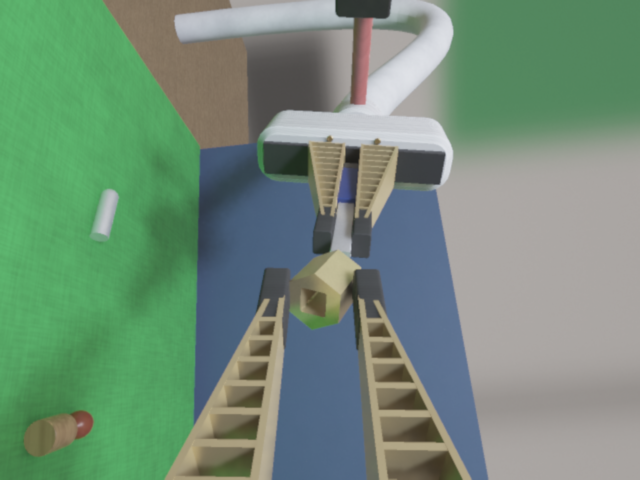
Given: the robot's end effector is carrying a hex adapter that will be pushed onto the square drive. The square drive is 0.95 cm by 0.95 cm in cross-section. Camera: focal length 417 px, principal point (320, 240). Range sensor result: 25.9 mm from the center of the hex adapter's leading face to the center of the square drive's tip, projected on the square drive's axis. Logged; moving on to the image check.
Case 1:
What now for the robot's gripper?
Tilt the hex adapter's tail end 17° right and 8° away from the camera, pivoting on its leading end. Move the hex adapter 9.5 mm away from the camera. Then guide it straight on.
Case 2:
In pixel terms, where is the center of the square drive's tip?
(339, 259)
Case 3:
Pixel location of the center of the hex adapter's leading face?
(336, 274)
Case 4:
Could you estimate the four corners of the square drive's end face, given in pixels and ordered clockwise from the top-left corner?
(330, 250), (350, 252), (349, 268), (329, 267)
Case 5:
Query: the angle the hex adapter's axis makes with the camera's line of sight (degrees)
32°
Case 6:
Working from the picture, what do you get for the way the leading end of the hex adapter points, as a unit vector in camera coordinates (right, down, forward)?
[0.38, -0.33, 0.86]
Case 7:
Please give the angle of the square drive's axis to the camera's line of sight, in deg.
33°
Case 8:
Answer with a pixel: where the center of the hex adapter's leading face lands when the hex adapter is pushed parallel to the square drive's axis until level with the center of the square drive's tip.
(341, 242)
